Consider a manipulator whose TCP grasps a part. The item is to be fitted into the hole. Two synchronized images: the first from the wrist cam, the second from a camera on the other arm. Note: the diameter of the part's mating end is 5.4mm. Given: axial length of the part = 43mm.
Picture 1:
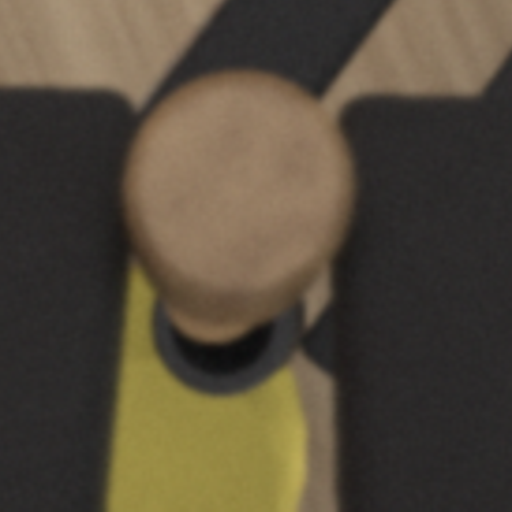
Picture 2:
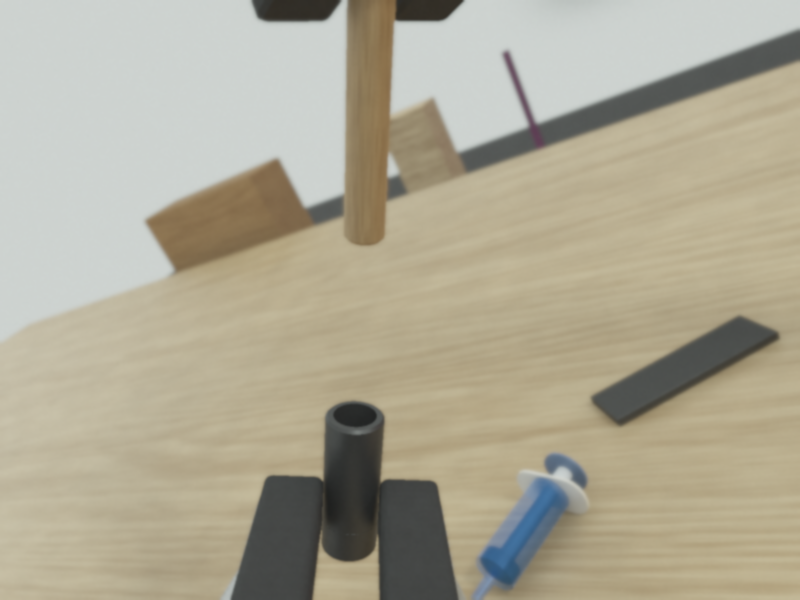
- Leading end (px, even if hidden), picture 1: [215, 287]
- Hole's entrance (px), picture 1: [222, 319]
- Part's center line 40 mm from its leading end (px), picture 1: [237, 193]
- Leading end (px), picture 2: [364, 239]
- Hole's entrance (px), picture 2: [355, 415]
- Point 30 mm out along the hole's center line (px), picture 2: [364, 219]
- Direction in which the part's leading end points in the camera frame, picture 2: [-0.05, 0.88, 0.48]
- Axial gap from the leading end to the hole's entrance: 28.0 mm
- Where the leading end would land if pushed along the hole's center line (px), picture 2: [355, 423]
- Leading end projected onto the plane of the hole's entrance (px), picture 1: [244, 288]

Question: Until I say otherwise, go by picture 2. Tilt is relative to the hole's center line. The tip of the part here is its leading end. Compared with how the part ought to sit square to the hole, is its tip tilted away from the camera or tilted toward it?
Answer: Away from the camera

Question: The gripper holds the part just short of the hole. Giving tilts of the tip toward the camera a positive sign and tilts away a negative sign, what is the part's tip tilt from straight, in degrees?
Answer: -6.5°

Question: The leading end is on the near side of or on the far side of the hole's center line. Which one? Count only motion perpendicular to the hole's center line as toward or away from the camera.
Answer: Near side

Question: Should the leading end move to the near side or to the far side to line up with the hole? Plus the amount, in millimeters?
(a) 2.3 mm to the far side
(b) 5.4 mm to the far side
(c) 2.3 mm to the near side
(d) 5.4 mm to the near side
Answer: a

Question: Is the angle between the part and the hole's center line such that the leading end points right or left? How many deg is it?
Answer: Right, 1.1°
